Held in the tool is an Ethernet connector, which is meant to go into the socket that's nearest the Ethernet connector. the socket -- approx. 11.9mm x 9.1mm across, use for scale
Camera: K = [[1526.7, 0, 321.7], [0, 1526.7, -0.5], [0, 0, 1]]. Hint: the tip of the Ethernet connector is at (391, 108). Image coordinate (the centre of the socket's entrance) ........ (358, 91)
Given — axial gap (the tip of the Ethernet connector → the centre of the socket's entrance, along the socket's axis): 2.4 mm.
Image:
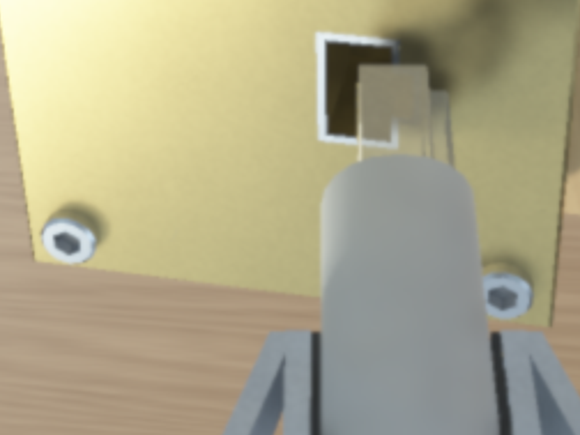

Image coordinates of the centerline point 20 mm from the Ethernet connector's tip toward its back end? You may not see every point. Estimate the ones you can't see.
(399, 258)
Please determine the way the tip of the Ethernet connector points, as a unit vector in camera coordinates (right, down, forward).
[0.00, -0.62, 0.79]
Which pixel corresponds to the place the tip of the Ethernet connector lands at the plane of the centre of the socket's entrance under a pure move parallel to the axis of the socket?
(395, 94)
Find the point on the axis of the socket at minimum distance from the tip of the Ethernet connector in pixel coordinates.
(353, 105)
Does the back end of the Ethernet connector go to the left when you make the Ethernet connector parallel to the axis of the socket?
yes
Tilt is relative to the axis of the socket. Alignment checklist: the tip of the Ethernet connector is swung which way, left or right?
left
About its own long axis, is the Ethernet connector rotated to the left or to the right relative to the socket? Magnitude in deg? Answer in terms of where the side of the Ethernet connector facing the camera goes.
1 deg right
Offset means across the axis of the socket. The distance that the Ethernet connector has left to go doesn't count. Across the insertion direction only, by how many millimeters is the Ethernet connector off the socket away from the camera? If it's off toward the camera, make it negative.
-1 mm
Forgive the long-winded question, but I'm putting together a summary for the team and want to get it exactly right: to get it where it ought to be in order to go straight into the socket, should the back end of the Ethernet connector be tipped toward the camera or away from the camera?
Toward
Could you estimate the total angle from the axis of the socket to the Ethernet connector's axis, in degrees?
13
